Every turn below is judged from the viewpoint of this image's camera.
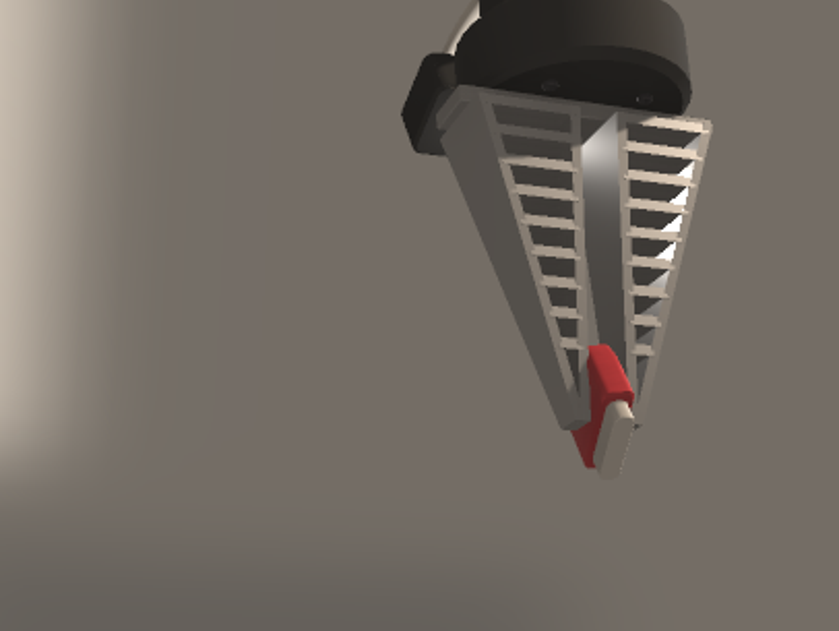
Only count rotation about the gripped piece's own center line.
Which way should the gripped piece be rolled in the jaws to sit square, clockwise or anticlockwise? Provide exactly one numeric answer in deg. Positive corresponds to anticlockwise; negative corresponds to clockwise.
-11
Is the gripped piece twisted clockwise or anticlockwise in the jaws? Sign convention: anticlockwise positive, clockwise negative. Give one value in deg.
+11
